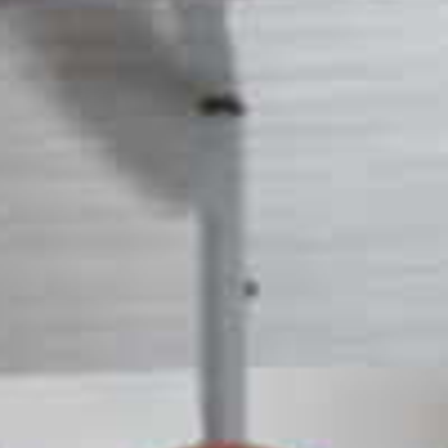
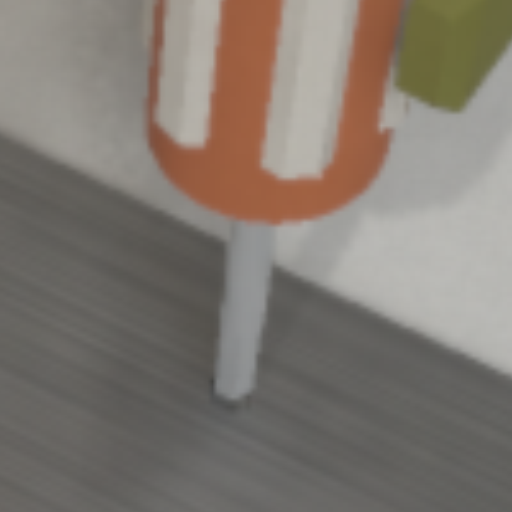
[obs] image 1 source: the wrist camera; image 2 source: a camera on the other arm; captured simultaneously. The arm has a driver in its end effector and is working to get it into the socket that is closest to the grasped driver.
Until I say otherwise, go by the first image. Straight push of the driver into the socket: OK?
Yes. It's lined up and straight, so guide it straight in.
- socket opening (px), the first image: (221, 111)
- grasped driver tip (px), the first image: (220, 124)
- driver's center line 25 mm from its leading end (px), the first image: (223, 391)
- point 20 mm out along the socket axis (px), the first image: (223, 323)
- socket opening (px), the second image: (232, 391)
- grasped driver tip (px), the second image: (232, 384)
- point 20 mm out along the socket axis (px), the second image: (250, 258)
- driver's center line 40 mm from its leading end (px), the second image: (272, 92)
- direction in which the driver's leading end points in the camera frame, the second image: [-0.03, 0.51, 0.86]
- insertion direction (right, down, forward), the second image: [-0.02, 0.50, 0.86]
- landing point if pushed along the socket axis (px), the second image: (231, 392)
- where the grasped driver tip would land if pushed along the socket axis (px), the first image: (220, 112)
